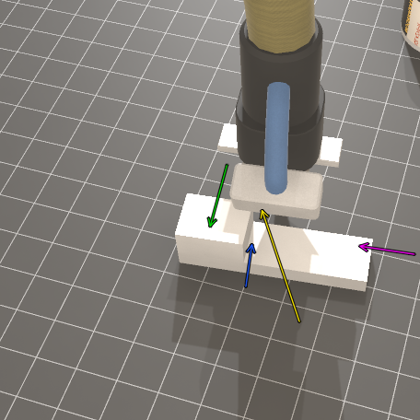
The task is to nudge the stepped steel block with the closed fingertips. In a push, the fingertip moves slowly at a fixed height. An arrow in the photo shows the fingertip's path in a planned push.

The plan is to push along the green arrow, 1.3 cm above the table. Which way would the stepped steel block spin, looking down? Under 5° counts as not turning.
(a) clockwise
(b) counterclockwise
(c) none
b

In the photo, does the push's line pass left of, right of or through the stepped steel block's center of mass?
Left of it

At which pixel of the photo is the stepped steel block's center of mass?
(252, 242)

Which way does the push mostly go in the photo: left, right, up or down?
down

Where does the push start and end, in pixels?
From (227, 165) to (210, 226)
